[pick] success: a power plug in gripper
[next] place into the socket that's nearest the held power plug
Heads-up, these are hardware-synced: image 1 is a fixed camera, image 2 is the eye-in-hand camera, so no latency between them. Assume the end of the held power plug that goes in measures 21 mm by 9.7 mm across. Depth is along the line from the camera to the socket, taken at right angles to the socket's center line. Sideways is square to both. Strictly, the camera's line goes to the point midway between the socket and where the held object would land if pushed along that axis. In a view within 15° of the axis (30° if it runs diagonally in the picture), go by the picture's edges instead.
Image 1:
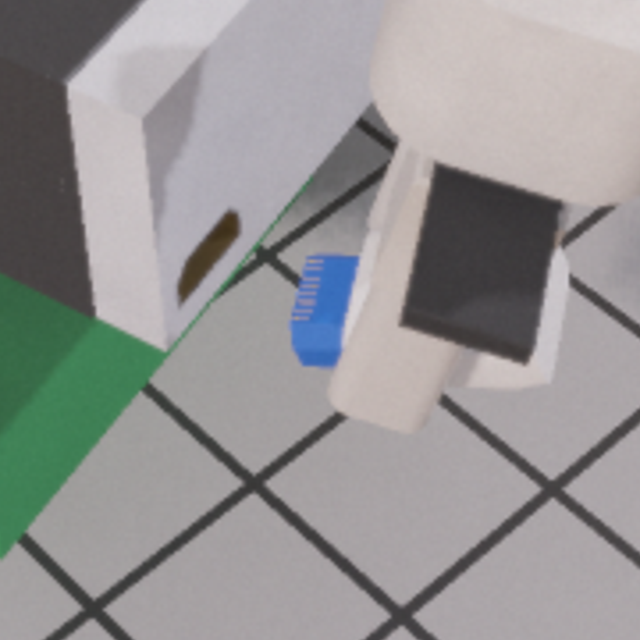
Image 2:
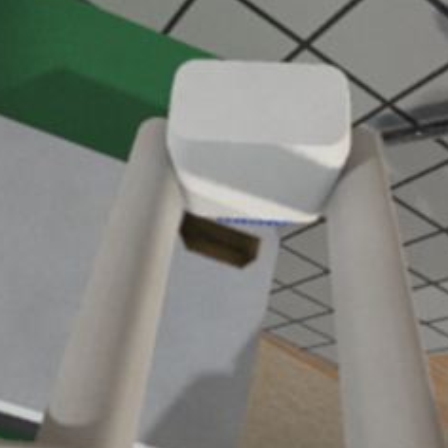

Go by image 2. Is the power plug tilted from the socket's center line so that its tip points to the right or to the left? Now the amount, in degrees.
19.3° right

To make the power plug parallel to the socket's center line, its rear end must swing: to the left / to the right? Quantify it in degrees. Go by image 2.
19.3° right

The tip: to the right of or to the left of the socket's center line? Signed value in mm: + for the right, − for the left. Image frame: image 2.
1.1

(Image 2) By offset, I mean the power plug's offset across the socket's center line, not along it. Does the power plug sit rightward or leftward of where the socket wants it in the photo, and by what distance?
Rightward, 1.1 mm

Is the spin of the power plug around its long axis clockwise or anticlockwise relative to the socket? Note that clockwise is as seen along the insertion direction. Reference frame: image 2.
Anticlockwise

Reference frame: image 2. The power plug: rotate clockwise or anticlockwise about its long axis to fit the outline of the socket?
Clockwise

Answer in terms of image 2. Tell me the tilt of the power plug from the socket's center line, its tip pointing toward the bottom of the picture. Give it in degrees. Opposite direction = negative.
-9.8
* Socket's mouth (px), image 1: [208, 252]
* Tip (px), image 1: [305, 304]
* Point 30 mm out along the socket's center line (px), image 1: [340, 315]
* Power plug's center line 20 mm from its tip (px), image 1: [404, 306]
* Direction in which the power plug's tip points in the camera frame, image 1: [-0.90, 0.08, 0.42]
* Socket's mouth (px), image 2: [218, 241]
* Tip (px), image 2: [253, 204]
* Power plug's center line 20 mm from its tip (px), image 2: [255, 172]
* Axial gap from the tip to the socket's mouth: 23.0 mm
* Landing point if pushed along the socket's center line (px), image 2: [222, 243]
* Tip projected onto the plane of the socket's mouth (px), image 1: [205, 256]

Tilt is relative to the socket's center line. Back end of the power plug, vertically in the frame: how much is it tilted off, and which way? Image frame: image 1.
21.7°, up
